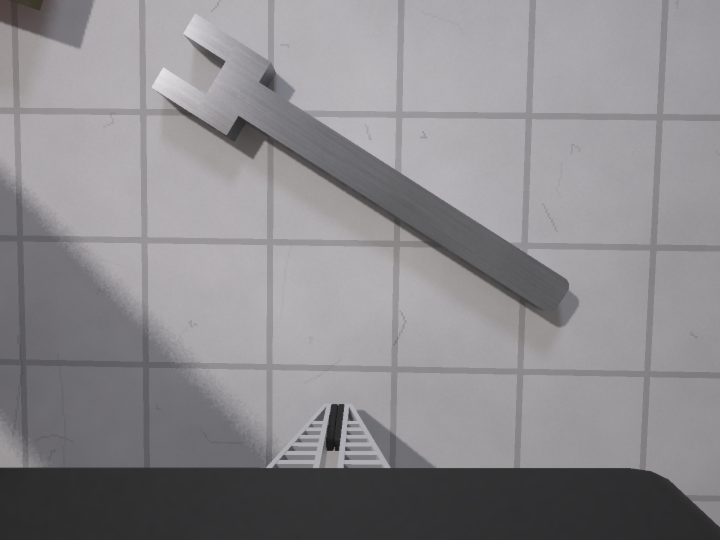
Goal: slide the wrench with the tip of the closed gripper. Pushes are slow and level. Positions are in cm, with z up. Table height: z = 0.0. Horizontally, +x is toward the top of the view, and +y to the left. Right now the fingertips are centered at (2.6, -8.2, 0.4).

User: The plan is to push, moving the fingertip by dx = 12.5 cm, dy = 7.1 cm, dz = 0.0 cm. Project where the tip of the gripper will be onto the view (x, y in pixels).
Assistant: (133, 54)

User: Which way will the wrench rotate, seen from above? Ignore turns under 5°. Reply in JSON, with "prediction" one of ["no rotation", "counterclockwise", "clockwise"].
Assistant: {"prediction": "no rotation"}
